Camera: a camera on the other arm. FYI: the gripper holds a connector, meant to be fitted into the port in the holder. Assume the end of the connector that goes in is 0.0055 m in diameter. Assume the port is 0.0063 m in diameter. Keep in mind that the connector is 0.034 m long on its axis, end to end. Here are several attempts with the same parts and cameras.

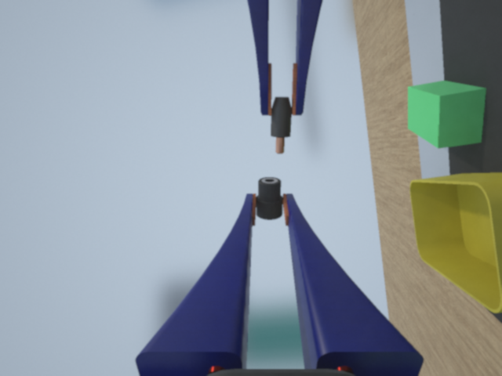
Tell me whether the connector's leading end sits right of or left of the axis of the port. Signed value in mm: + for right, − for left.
6.2
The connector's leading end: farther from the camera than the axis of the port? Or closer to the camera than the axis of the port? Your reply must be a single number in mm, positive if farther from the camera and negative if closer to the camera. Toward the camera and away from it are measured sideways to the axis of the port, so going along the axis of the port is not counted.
0.9
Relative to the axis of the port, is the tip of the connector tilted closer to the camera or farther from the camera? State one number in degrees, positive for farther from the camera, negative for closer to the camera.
-2

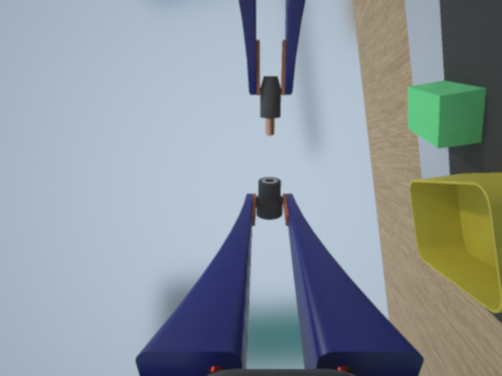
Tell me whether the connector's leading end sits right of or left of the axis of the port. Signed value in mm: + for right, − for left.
0.0
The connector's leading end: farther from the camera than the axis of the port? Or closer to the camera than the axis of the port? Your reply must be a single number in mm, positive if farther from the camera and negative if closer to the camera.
0.0
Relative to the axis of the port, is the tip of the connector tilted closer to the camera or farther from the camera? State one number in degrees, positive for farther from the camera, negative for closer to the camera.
0

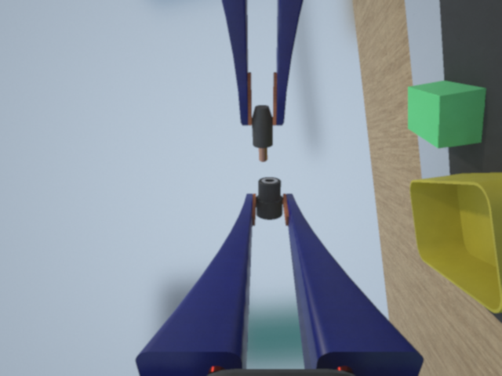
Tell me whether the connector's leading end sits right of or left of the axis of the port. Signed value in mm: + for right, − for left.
-4.1
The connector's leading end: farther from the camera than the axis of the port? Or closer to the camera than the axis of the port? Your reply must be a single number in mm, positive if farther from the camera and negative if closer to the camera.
-1.5
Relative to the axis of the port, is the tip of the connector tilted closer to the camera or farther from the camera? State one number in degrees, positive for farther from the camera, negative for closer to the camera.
9

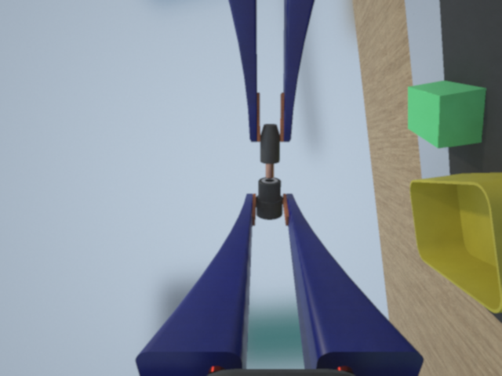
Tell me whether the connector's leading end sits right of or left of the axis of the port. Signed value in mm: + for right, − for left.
0.1
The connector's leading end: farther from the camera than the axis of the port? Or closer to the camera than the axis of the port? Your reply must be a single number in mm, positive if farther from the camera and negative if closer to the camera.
0.0
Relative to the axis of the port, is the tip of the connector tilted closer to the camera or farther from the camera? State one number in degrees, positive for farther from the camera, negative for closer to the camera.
0

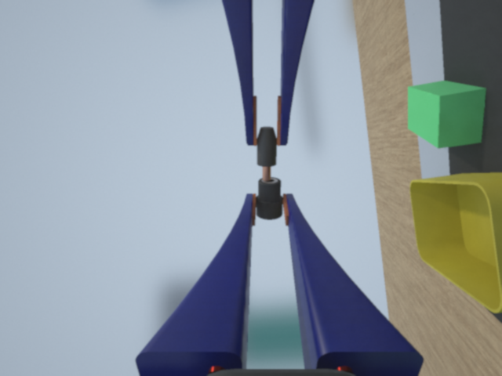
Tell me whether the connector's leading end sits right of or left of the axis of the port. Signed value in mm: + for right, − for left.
-1.9
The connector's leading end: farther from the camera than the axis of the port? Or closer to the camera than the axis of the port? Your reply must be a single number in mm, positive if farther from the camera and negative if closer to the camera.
-0.3
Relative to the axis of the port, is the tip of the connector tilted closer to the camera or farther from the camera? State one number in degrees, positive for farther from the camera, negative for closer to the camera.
0

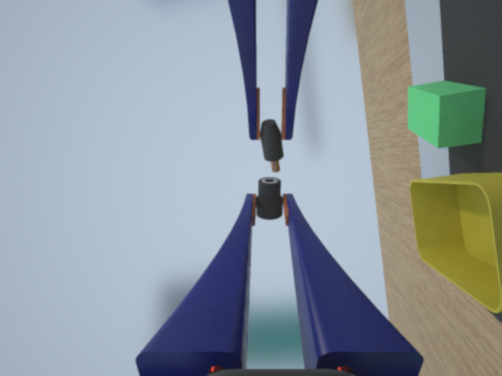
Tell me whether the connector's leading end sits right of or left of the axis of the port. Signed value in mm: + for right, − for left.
4.1
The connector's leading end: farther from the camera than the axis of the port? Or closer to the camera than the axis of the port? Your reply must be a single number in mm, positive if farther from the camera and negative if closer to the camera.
-0.3
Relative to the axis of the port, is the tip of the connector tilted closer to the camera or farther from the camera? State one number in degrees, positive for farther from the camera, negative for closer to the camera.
16

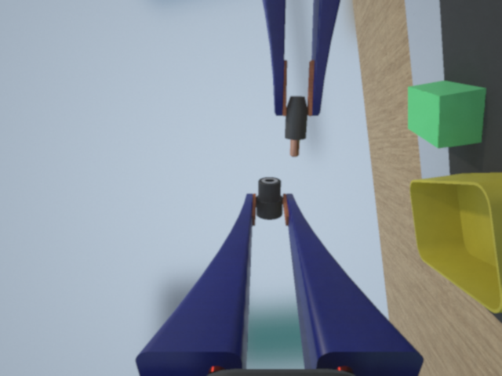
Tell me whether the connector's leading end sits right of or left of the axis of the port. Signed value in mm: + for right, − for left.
14.8
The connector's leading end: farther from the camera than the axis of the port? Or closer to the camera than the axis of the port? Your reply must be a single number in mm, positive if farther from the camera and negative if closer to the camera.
-9.7
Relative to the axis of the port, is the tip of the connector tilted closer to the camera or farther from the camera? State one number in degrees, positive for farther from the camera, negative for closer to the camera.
0

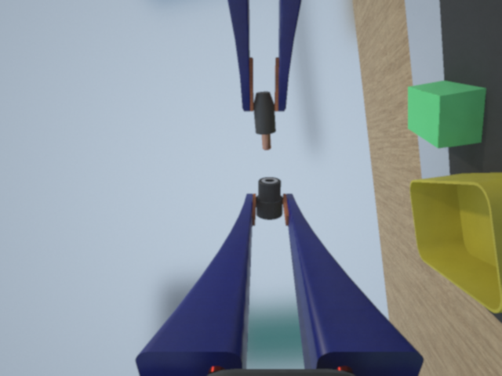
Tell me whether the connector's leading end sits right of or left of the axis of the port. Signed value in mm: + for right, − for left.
-1.8
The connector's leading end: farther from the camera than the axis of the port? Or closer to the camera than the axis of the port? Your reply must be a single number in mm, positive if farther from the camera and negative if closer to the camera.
-1.5
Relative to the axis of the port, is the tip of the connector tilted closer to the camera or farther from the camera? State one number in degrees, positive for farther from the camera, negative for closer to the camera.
4
